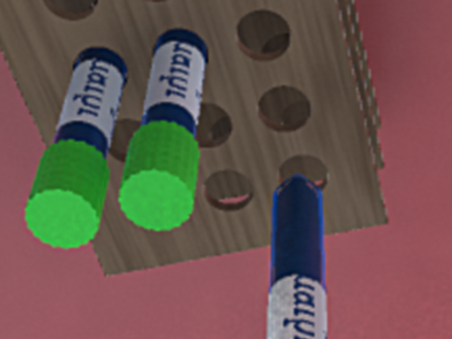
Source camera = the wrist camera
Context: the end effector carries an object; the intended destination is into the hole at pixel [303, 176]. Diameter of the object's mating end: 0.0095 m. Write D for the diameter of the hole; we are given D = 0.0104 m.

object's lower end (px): [297, 178]
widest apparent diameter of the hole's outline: 51 px
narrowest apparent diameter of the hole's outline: 42 px
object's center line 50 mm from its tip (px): [297, 329]
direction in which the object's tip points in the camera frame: [0.00, -0.62, 0.78]
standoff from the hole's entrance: 10.1 mm
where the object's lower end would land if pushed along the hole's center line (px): [298, 149]
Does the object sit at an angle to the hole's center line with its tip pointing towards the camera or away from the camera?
away
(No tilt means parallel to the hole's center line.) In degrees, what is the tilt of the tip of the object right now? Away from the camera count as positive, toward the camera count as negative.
+6.2°
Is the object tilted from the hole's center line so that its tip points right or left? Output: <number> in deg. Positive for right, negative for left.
-0.5
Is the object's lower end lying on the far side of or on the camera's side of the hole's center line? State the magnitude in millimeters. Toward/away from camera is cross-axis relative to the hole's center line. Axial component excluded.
camera's side, 6.4 mm
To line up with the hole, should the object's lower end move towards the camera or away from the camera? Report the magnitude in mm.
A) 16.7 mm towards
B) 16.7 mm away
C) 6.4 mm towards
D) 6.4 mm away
D
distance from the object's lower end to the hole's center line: 6.5 mm
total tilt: 6.2 deg
